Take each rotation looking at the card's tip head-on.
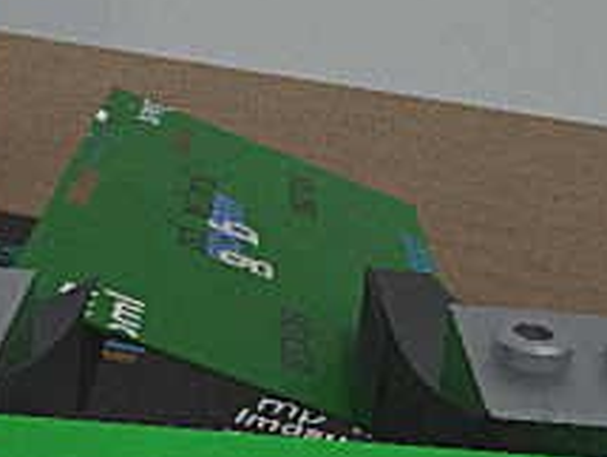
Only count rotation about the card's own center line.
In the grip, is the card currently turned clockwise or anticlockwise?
Anticlockwise
